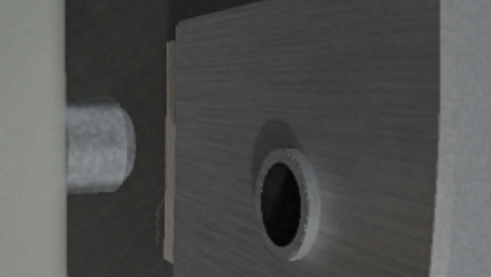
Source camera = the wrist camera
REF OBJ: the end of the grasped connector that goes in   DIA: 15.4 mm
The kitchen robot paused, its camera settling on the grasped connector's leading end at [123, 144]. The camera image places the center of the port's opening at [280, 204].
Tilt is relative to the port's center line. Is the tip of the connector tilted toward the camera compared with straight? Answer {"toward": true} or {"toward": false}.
{"toward": false}

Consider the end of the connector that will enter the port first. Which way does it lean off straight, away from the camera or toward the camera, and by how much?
Away from the camera, 5°

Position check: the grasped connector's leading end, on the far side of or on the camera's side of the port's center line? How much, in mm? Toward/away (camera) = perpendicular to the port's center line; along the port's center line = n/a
Camera's side, 3.9 mm

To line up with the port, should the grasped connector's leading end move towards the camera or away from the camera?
Away
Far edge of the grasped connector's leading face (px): [112, 145]
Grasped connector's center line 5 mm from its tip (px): [94, 144]
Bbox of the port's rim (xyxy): [260, 162, 301, 247]
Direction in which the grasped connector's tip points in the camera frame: [0.95, -0.05, 0.30]
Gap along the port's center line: 30.9 mm
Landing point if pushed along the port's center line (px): [288, 142]
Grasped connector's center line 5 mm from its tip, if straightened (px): [93, 144]
